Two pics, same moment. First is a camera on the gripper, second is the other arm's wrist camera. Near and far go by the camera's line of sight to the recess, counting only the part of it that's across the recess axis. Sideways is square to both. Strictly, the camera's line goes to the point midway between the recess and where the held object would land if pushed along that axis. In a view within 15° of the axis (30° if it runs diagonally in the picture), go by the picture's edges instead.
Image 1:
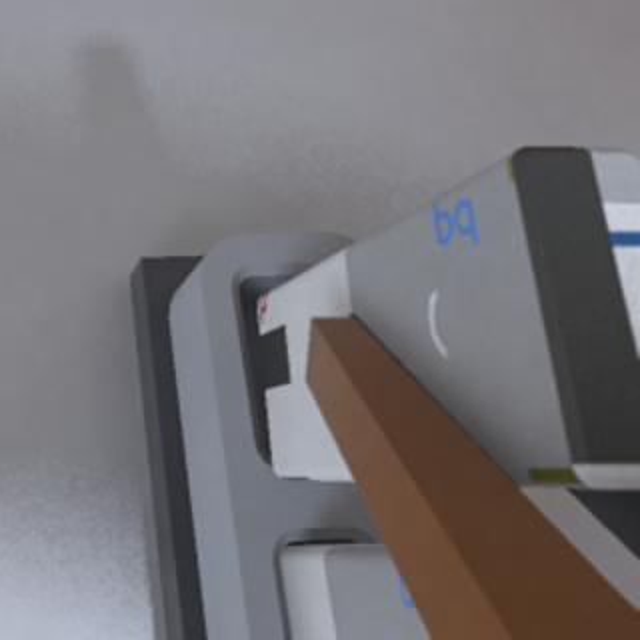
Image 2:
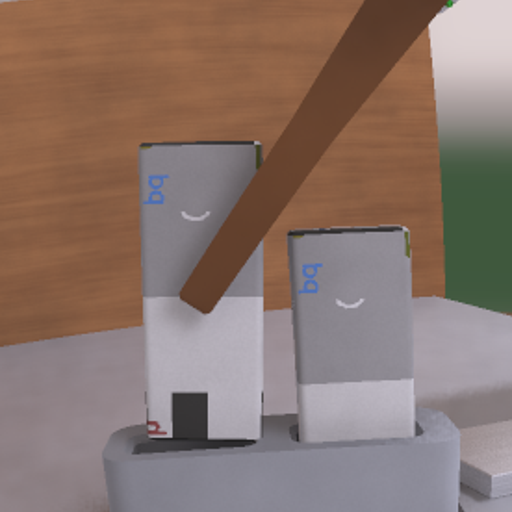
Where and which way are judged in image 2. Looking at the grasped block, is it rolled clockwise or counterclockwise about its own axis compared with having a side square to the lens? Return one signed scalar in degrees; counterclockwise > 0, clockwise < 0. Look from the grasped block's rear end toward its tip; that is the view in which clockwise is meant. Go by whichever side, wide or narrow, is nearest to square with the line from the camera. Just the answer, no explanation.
-5

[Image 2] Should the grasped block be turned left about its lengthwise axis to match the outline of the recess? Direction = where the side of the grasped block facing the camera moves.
No

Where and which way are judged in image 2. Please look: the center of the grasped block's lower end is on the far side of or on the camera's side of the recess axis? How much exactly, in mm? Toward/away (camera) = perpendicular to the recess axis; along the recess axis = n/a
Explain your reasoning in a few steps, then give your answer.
Image 2: tip at [205, 434], recess at [191, 440]
Image 1: tip at [299, 384], recess at [293, 361]
Let g be the gap along the axis, d the offset away from image 2's camera, and s the offset to the right in image 2
s ≈ 4.5 mm
In image 2 it looks 1.2 mm out along the axis: 0.95 g + 0.3 d = 1.2
In image 1 it looks -1.3 mm out along the axis: 0.38 g + 0.86 d - 0.33 s = -1.3
Solving: g = 1.4 mm, d = -0.4 mm
Answer: 0.4 mm to the camera's side

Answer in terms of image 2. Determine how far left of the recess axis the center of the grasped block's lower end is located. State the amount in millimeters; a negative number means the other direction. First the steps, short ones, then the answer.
Tip at [205, 434], recess at [191, 440]
Gap along the axis ≈ 1.3 mm
Pushed straight in, it lands at [206, 439]
Its miss has a component of 15.1 px right
Scale that way ≈ 3.39 px/mm
Offset = 15.1 / 3.39 = 4.5 mm
Answer: -4.5

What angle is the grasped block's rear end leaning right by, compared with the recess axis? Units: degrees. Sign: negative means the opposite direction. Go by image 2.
4

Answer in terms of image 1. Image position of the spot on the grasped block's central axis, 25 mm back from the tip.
[356, 370]

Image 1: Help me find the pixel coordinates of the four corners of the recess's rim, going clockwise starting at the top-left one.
[239, 273], [316, 271], [351, 457], [268, 460]

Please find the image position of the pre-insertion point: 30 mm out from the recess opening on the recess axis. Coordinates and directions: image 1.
[357, 325]

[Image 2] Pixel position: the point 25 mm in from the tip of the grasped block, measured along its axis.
[204, 351]

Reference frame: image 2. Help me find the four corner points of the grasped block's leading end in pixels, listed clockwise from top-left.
[155, 428], [259, 429], [258, 441], [150, 440]

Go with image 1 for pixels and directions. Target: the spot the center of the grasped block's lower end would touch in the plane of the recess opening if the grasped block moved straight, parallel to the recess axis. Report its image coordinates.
[297, 385]
